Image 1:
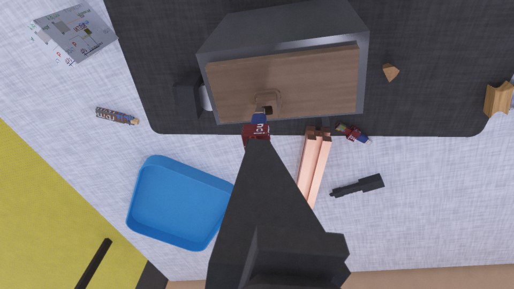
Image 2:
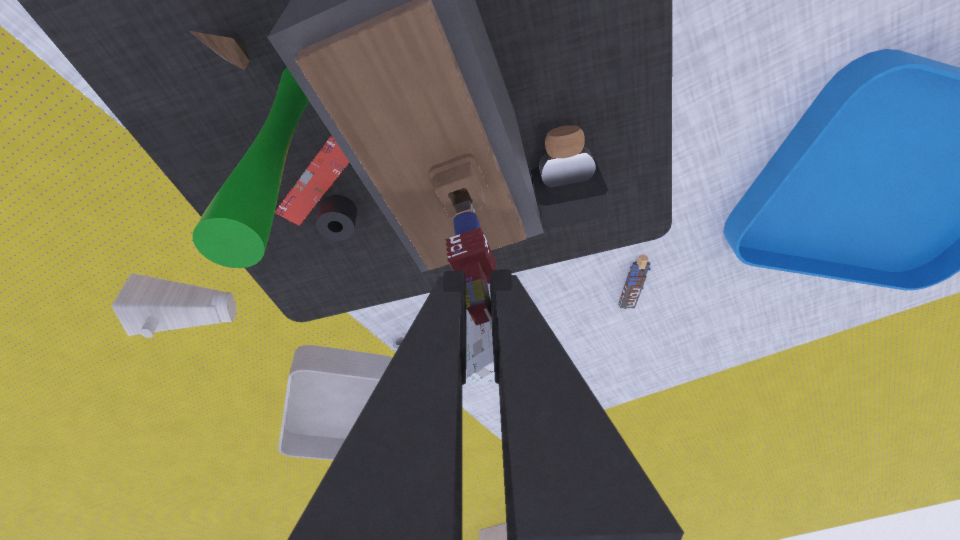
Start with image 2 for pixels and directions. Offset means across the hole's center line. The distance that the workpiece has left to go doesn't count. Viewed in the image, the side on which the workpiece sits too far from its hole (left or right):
Right
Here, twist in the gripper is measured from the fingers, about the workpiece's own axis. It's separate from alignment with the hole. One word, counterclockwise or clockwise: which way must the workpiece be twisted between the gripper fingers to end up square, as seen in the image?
clockwise
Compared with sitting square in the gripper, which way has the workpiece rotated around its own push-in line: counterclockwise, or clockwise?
It has rotated counterclockwise, by 18 degrees.
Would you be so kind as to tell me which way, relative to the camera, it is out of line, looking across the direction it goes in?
Away from the camera
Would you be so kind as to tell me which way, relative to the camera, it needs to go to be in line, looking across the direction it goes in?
Toward the camera
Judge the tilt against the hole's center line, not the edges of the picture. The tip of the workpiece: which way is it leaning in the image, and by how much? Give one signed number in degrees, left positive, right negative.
3°
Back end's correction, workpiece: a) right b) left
b
